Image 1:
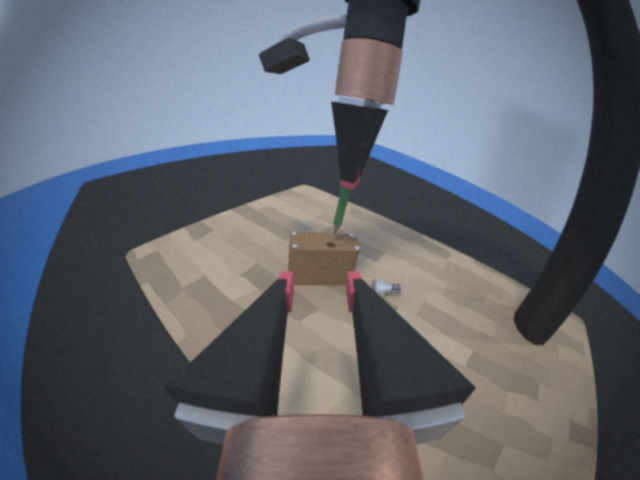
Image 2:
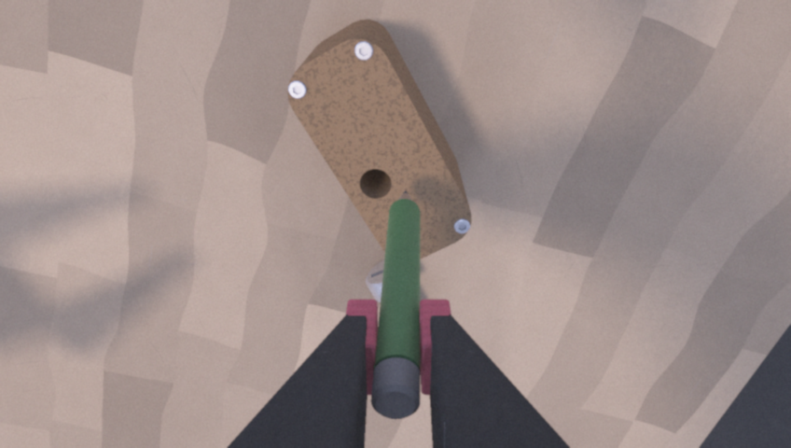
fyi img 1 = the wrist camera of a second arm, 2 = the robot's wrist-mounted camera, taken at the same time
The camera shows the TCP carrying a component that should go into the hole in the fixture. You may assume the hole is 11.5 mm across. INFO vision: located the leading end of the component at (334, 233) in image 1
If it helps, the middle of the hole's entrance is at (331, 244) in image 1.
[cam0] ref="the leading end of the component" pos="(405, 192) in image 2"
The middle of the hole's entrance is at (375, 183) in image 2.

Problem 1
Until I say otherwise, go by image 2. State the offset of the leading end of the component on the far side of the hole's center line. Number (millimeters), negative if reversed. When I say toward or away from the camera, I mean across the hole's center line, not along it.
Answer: -1.0

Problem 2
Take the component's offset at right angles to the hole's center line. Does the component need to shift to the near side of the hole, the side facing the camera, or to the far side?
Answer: far

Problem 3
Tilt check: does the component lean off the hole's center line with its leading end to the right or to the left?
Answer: right

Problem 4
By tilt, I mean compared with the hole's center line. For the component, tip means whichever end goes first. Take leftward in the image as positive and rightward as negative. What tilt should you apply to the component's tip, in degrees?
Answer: 2°

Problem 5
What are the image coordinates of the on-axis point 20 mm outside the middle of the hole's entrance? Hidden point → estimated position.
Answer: (373, 207)

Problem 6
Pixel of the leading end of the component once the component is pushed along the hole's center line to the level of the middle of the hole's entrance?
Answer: (405, 182)

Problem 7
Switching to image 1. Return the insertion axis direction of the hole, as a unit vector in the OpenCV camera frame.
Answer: [-0.12, 0.83, 0.54]

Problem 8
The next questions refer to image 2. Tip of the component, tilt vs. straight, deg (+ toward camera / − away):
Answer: 4°

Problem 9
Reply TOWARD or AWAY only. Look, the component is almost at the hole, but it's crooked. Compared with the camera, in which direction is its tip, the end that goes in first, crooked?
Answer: TOWARD

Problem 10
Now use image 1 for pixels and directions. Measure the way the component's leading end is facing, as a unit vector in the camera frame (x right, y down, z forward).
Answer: [-0.17, 0.79, 0.58]

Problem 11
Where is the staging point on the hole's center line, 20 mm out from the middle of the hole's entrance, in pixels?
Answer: (333, 230)

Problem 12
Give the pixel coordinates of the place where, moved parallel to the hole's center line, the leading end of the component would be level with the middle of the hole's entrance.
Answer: (333, 240)

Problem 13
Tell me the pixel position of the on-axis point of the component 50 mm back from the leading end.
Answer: (344, 196)

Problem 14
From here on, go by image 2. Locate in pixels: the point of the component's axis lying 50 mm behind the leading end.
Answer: (401, 278)
